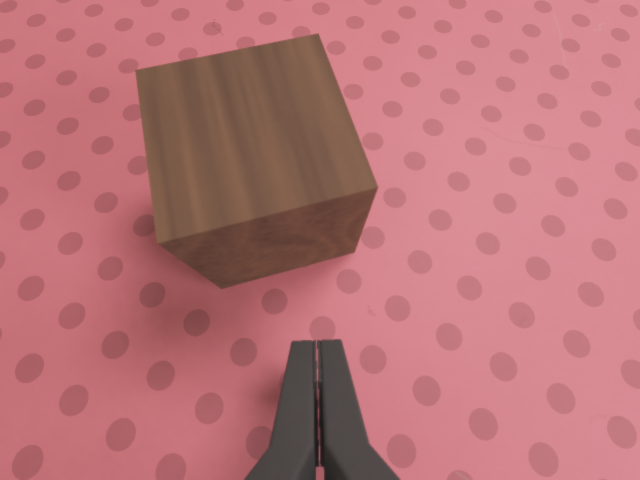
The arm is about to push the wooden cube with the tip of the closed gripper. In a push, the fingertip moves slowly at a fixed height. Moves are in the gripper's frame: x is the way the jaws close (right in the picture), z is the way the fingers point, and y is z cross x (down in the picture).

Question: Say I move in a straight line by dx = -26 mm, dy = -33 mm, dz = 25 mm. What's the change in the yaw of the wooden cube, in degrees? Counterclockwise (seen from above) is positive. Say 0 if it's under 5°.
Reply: -32

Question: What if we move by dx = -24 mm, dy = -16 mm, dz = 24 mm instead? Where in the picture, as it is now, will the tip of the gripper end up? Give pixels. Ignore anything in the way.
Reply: (237, 283)
